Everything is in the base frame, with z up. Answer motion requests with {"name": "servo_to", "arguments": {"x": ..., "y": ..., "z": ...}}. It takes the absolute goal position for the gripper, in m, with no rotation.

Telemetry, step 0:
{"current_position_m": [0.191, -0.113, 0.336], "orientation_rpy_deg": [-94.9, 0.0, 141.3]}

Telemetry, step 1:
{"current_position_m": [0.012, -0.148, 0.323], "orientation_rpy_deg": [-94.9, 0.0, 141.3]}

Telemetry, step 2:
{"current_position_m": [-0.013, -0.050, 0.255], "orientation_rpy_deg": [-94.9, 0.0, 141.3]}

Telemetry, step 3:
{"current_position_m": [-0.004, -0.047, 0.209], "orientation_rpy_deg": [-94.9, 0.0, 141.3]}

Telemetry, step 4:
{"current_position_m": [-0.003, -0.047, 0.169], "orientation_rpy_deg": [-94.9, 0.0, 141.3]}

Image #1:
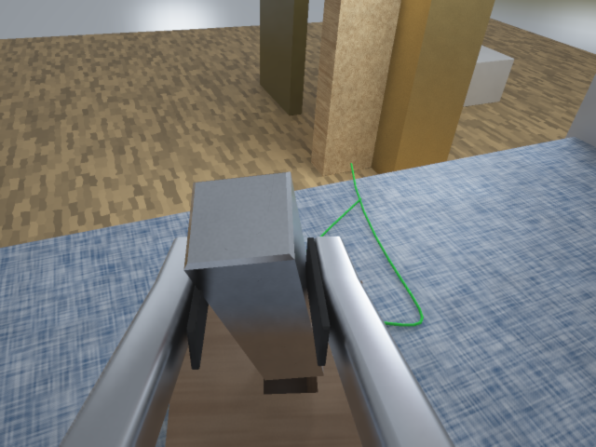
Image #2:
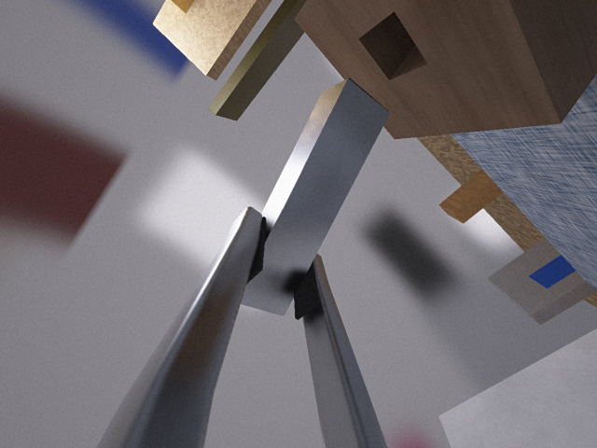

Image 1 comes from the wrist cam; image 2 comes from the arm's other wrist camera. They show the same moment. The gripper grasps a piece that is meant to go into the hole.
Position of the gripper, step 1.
[0.012, -0.148, 0.323]
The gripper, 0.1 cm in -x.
{"name": "servo_to", "arguments": {"x": -0.004, "y": -0.047, "z": 0.169}}
